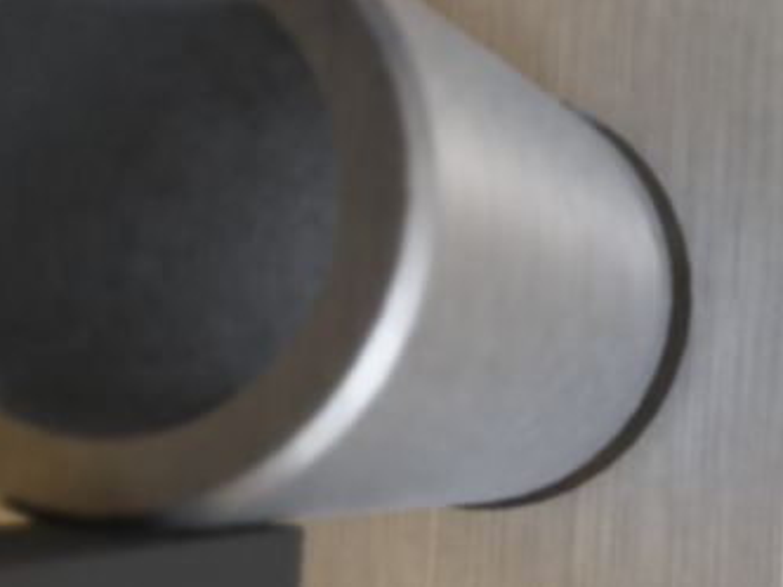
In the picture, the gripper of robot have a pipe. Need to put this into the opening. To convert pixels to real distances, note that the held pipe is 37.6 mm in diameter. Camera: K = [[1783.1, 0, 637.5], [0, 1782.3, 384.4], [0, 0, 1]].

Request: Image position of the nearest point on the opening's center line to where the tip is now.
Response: (464, 293)
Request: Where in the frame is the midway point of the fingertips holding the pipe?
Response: (241, 232)
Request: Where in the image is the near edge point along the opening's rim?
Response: (684, 349)
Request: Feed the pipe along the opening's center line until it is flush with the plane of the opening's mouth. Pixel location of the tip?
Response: (486, 298)
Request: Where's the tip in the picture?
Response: (467, 294)
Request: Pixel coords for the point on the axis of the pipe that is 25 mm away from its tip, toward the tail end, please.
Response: (365, 265)
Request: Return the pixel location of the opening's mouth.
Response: (484, 298)
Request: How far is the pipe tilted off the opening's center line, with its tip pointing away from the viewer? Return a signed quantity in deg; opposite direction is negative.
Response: 0
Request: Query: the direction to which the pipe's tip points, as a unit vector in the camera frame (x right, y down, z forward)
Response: [0.22, 0.04, 0.98]
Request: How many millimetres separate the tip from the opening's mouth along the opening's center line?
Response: 5.8 mm
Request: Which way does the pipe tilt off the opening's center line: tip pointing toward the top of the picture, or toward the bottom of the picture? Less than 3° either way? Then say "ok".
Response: ok
